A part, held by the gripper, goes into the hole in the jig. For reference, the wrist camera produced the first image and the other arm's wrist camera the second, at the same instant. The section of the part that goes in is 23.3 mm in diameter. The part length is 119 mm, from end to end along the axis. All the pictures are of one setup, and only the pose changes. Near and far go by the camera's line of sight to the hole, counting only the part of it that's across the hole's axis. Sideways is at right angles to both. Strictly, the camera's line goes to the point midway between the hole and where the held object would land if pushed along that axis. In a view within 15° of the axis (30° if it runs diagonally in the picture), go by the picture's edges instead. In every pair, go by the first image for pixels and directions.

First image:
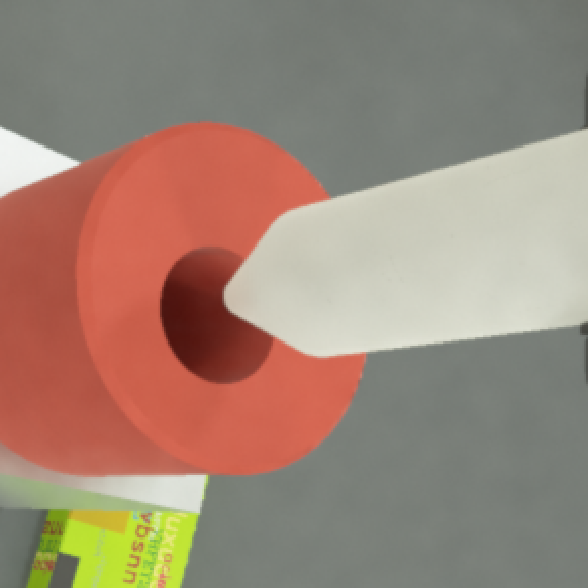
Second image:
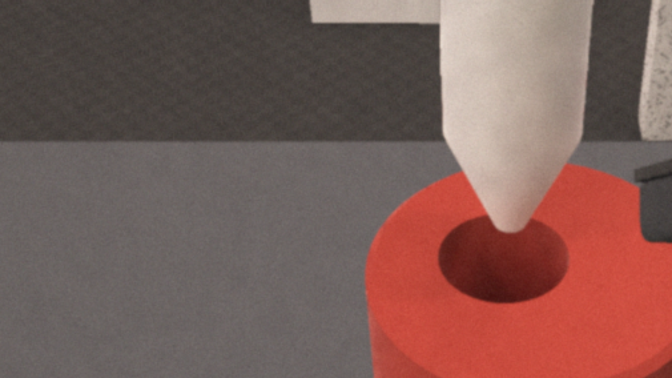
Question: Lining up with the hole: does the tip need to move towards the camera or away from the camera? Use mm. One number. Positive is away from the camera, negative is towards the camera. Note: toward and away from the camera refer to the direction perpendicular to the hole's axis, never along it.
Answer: 0.3
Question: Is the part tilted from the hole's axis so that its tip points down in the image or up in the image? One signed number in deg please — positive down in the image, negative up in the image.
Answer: 0
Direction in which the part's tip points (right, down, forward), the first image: [-0.74, 0.00, 0.67]

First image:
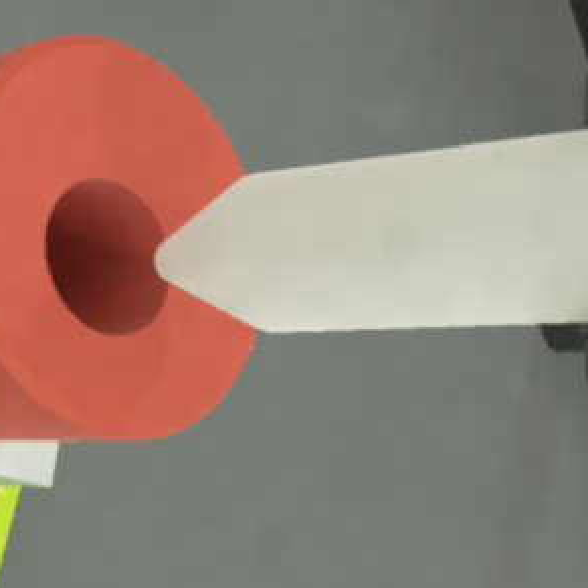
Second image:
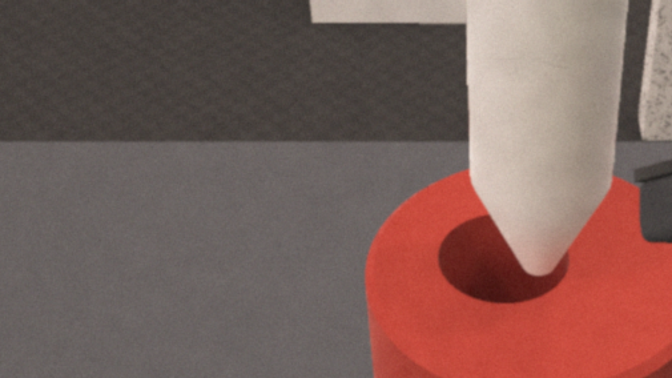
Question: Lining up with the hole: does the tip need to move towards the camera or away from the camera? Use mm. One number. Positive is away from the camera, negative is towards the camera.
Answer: -8.1
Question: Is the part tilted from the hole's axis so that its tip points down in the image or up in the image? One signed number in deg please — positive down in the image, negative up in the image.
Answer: -2
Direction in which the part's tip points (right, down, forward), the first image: [-0.86, -0.05, 0.50]

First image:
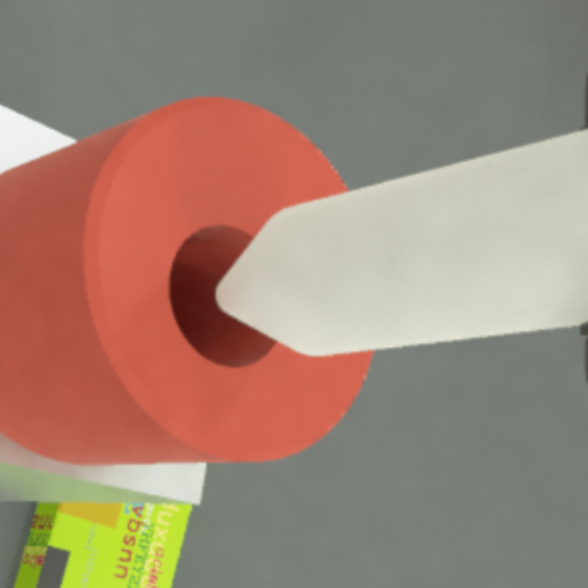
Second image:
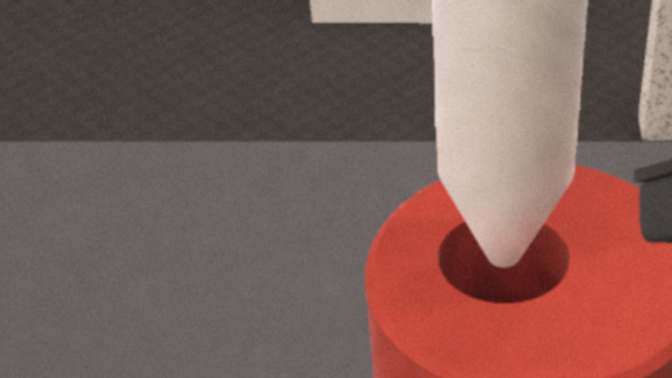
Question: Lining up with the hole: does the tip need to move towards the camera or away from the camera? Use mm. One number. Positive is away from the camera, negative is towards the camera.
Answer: 0.0
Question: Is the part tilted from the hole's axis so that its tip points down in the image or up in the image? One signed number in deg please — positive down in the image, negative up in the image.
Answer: 0
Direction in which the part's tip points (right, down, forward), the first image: [-0.76, 0.00, 0.65]

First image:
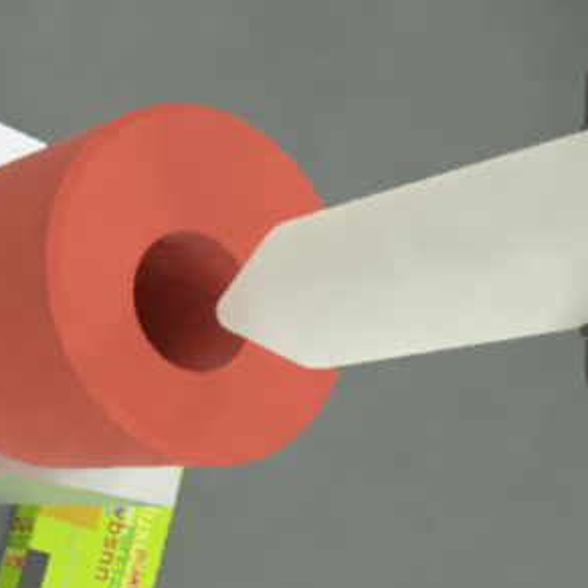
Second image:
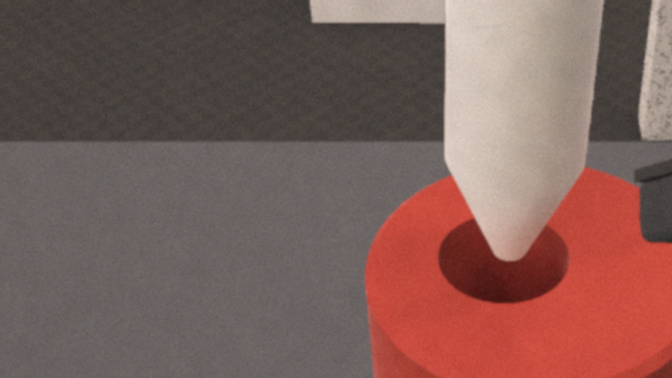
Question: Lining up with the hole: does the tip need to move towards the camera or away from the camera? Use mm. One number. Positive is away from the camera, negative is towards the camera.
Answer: -2.8
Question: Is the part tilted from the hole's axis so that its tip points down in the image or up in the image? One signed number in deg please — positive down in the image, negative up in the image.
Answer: 2
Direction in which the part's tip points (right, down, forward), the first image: [-0.76, 0.04, 0.65]

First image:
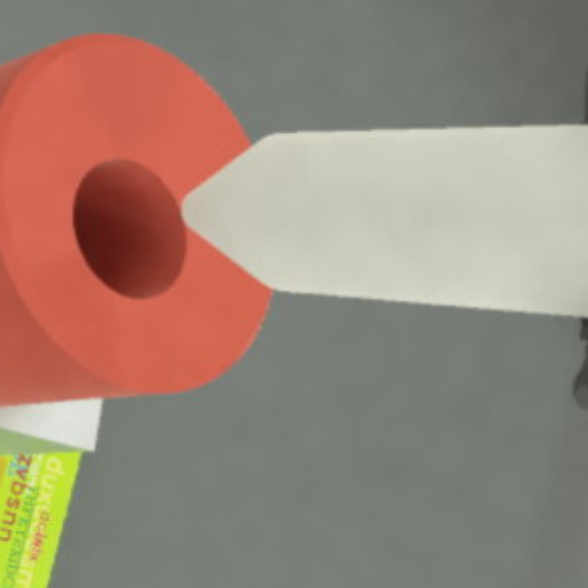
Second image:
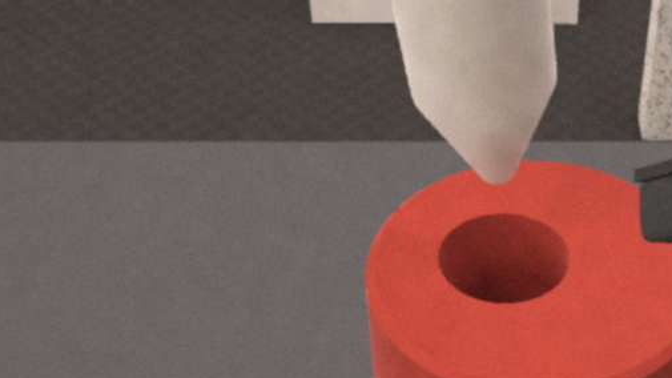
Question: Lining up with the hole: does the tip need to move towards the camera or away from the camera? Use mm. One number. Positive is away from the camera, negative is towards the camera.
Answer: 1.9
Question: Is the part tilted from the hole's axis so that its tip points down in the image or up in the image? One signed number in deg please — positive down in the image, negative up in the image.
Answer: -9
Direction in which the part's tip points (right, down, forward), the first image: [-0.82, -0.16, 0.55]

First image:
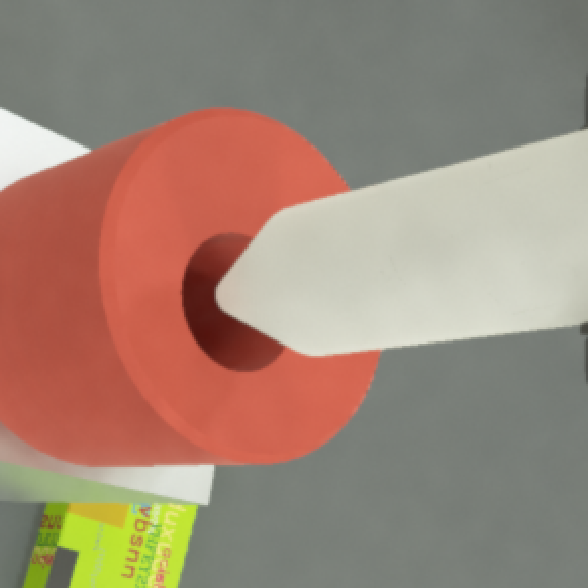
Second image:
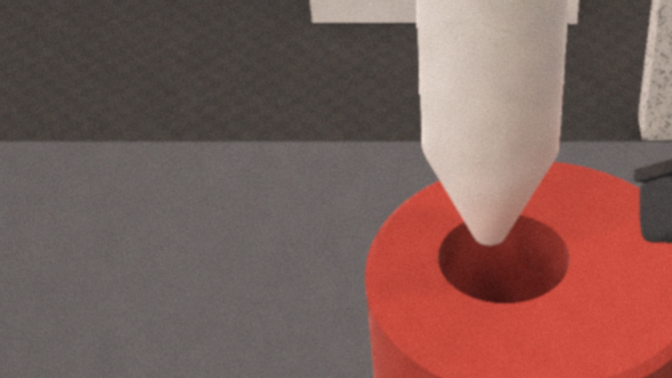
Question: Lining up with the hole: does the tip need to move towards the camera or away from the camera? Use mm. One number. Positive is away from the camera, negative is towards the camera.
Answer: 3.8
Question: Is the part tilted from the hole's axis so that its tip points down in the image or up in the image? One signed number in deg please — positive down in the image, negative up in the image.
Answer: 0
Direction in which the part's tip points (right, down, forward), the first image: [-0.76, 0.00, 0.65]
